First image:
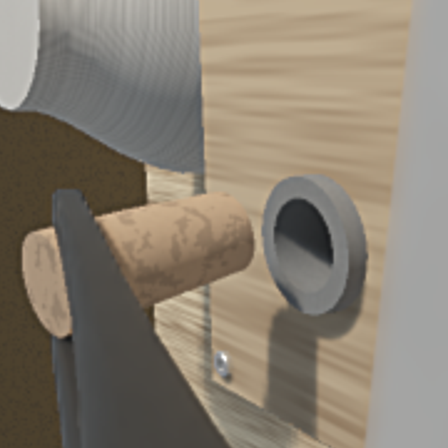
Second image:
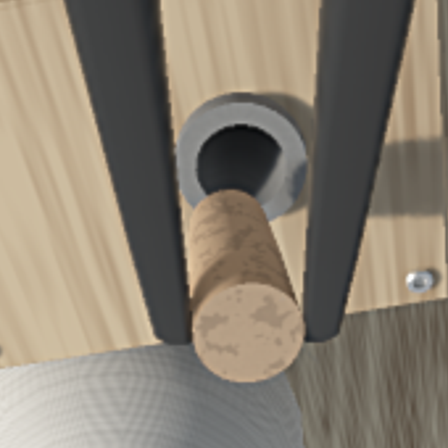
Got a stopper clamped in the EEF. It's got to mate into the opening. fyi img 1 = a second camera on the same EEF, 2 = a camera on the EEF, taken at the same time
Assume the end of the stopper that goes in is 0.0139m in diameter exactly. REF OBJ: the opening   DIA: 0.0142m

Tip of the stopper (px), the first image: (227, 231)
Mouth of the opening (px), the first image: (302, 245)
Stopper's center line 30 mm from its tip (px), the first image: (49, 283)
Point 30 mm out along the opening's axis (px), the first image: (118, 272)
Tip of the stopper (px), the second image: (228, 229)
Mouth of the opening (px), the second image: (241, 168)
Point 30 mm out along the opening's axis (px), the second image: (242, 282)
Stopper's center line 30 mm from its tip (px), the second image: (248, 332)
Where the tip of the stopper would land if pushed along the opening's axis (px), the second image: (228, 193)
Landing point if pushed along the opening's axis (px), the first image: (286, 223)
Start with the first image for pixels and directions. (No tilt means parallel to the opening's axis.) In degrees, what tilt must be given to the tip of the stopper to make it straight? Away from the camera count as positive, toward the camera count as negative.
-3°
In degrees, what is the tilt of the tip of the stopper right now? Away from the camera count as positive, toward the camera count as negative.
+3°
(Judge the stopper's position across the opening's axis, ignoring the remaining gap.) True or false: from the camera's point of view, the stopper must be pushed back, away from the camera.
False
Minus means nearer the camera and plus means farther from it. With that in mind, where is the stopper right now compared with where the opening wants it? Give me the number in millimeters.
+2.9 mm
